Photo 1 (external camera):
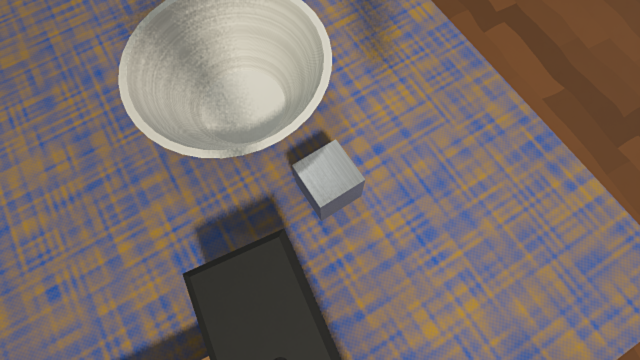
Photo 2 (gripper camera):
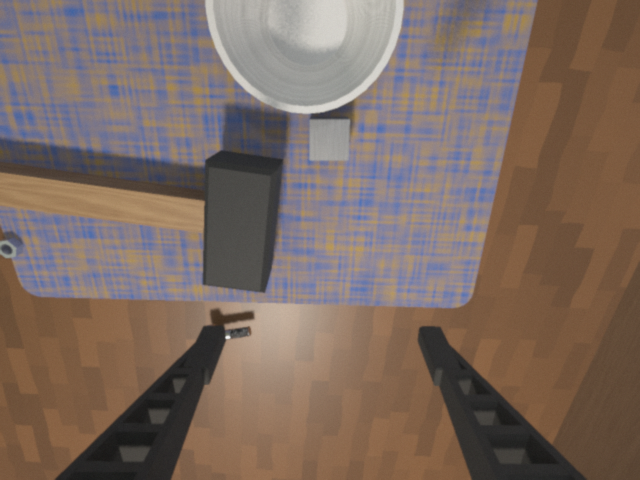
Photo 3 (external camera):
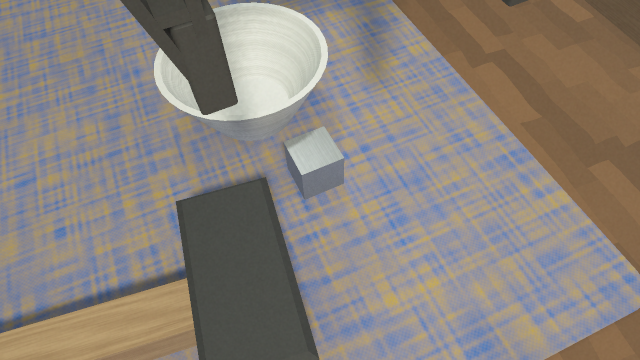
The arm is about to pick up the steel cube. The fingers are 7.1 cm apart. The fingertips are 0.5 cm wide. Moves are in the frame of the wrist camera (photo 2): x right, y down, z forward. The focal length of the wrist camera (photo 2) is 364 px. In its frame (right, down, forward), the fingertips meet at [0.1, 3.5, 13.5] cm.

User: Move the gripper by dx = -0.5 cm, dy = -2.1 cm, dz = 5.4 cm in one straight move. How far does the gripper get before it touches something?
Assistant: All the way

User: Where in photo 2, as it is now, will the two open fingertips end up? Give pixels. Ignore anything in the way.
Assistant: [242, 265] and [379, 265]

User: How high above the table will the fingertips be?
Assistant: 7.2 cm

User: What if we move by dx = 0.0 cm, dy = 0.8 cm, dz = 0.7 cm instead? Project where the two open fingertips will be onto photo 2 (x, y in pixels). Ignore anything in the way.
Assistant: [230, 348] and [413, 349]

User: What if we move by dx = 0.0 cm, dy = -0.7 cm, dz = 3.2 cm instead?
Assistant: [243, 301] and [398, 301]
